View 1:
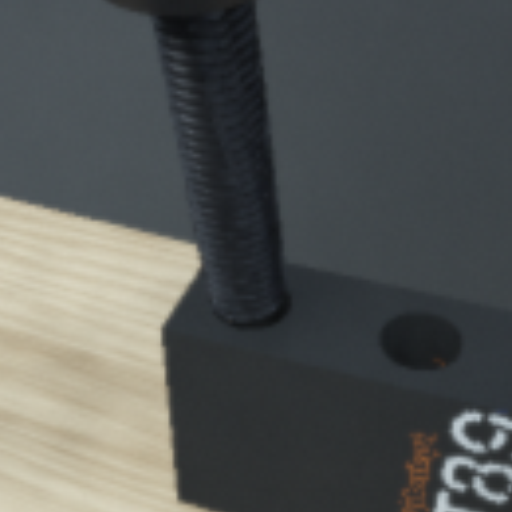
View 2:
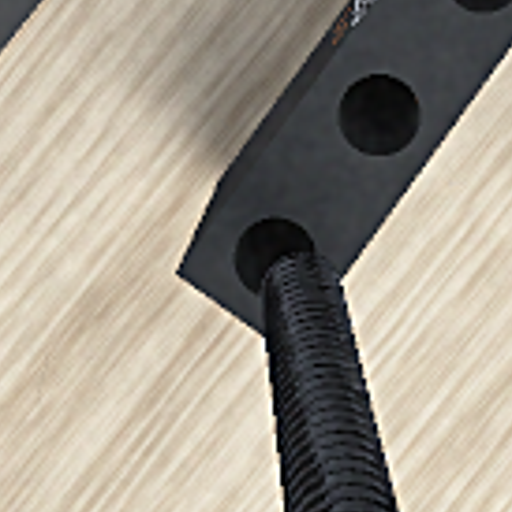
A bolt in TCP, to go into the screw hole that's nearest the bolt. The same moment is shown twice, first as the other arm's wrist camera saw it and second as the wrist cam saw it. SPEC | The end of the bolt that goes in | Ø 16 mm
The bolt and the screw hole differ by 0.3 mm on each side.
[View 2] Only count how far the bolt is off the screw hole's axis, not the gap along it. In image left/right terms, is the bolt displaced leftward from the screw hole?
No
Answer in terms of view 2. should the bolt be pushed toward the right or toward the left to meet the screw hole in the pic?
toward the left
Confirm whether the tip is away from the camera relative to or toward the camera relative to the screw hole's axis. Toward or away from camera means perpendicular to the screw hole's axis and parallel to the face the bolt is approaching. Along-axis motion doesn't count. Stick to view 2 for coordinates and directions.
Away
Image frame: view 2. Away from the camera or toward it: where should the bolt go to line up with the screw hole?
Toward it
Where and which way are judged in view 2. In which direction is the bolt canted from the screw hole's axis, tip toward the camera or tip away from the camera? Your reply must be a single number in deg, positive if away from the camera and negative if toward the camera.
-5
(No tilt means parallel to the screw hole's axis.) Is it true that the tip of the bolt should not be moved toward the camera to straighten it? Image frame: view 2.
Yes
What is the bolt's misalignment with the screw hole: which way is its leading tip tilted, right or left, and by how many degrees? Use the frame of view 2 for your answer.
Left, 11 degrees
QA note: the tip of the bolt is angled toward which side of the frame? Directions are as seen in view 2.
Left
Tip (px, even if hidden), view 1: [246, 291]
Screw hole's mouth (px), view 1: [251, 301]
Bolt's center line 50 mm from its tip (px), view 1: [217, 96]
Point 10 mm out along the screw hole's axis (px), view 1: [250, 263]
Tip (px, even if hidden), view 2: [300, 287]
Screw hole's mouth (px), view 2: [275, 258]
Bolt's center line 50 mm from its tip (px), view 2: [334, 478]
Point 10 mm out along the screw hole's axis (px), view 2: [269, 280]
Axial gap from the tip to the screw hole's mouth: 8 mm
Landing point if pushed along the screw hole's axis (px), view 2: [303, 270]
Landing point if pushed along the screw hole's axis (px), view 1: [247, 322]
